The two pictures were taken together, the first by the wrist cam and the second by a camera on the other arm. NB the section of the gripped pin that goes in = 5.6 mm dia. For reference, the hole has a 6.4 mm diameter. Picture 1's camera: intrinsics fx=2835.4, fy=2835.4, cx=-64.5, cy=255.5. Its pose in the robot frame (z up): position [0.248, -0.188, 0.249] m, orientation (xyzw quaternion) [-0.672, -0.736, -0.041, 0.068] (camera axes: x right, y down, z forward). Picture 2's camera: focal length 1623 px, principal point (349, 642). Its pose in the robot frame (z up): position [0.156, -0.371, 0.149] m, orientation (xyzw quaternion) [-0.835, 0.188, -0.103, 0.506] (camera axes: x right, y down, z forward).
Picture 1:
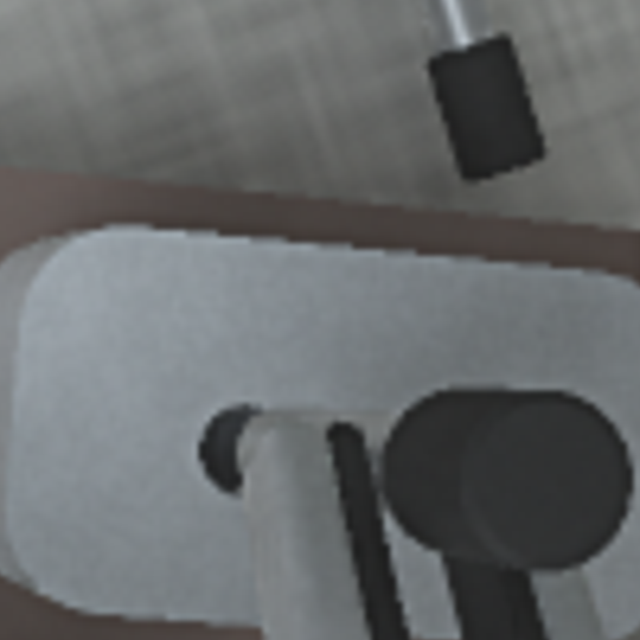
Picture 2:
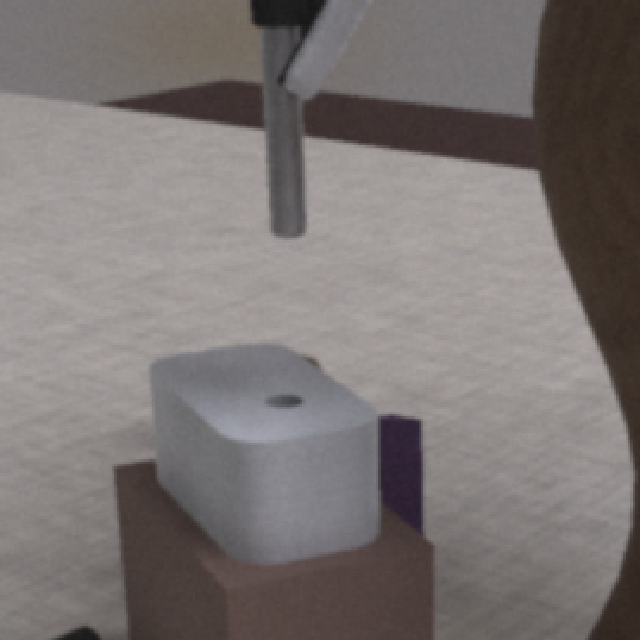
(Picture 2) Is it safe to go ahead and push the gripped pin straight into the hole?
No. Shift the gripped pin 2 mm left and 5 mm away from the camera. Then slide it straight in.
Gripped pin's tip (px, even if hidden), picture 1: (280, 453)
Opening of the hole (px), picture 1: (243, 450)
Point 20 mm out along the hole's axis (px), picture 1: (329, 462)
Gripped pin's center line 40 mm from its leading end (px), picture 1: (532, 479)
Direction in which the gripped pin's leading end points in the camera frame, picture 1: [-0.16, 0.04, 0.99]
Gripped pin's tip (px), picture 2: (289, 235)
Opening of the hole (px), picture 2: (284, 401)
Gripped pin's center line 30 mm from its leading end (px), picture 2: (279, 25)
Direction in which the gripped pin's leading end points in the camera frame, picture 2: [0.03, 0.88, 0.47]
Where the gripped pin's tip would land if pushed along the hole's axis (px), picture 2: (295, 412)
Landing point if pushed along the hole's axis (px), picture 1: (165, 438)
